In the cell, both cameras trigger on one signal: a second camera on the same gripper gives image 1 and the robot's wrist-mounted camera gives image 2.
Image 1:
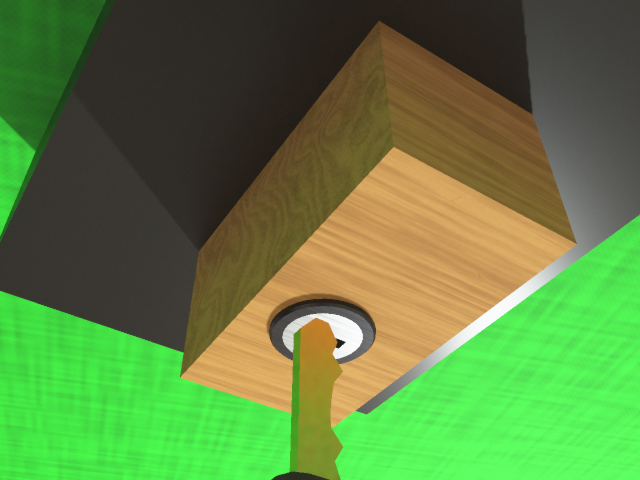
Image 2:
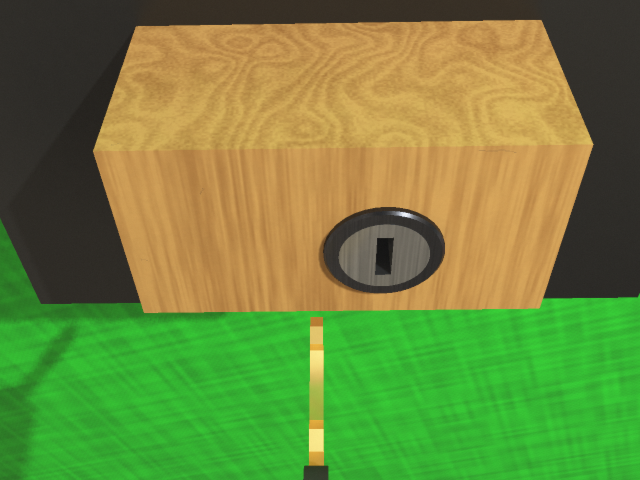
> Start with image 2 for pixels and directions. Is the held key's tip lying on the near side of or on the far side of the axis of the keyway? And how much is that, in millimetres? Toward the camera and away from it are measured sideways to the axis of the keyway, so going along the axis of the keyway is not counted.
7 mm to the far side

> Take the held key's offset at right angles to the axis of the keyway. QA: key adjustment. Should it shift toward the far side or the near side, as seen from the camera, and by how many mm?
Near side, 7 mm
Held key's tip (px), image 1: [318, 323]
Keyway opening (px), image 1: [322, 337]
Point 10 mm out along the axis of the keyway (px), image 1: [323, 388]
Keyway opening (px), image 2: [384, 256]
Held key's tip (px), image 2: [316, 321]
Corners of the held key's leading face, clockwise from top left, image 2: [310, 316], [323, 316], [323, 326], [310, 326]
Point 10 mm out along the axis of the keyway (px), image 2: [388, 309]
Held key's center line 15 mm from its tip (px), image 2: [316, 409]
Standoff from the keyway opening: 6 mm
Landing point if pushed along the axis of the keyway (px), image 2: [316, 289]
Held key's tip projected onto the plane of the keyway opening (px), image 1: [318, 290]
